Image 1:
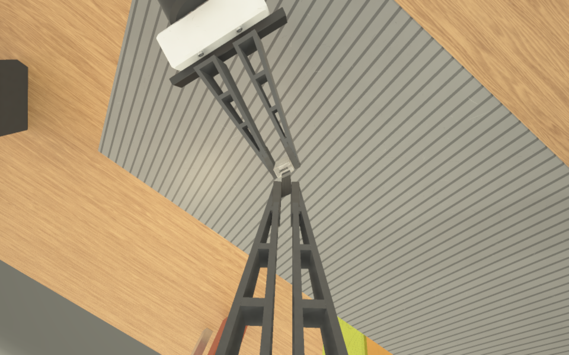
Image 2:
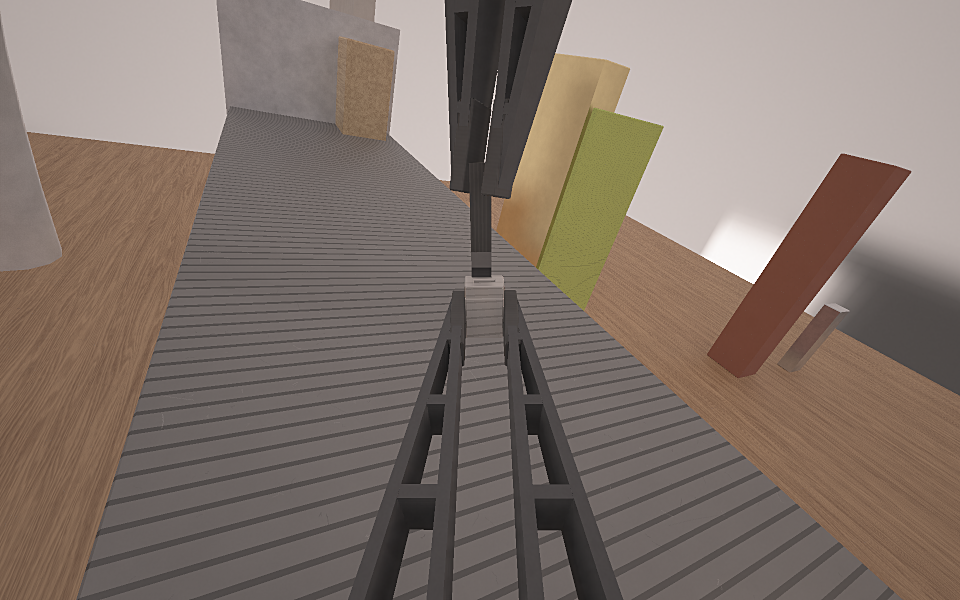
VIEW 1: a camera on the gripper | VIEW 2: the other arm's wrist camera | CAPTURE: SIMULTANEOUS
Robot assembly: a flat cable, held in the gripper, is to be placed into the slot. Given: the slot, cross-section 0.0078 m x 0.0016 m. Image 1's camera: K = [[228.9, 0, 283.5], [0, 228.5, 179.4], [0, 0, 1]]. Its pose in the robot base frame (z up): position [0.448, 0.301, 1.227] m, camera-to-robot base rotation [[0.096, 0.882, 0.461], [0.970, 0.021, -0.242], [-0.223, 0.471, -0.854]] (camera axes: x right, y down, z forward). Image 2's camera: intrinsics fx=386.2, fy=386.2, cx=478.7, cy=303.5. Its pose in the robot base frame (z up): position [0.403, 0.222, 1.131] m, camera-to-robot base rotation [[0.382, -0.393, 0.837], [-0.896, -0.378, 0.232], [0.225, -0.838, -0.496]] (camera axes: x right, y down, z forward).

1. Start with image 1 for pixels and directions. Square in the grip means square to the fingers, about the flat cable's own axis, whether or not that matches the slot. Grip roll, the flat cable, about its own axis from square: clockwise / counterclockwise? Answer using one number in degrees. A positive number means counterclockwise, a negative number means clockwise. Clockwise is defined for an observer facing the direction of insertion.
28.3
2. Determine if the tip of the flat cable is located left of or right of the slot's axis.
right
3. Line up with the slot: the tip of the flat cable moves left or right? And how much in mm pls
left, 2.2 mm
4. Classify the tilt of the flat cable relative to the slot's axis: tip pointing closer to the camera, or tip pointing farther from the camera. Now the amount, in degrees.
closer, 3.0°
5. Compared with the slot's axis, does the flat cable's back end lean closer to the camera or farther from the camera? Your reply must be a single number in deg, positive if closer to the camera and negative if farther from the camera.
-3.0
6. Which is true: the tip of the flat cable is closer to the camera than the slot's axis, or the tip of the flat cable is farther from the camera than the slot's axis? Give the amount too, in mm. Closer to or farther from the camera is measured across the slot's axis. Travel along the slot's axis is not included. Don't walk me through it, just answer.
farther, 1.5 mm
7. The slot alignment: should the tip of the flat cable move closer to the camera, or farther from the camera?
closer
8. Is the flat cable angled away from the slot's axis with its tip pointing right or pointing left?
left
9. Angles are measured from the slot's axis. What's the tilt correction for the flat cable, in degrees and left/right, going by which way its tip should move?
2.3° right
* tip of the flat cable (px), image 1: [286, 172]
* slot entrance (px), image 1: [283, 170]
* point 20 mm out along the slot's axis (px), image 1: [282, 178]
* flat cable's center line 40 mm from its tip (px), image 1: [286, 195]
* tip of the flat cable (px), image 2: [481, 276]
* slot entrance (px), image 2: [484, 280]
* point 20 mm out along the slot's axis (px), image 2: [484, 229]
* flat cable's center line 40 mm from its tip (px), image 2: [480, 163]
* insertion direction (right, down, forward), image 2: [0.01, 0.83, 0.55]
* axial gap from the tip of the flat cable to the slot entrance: 0.2 mm
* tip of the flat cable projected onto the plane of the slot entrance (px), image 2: [481, 277]
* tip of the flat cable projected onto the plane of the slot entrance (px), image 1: [286, 172]
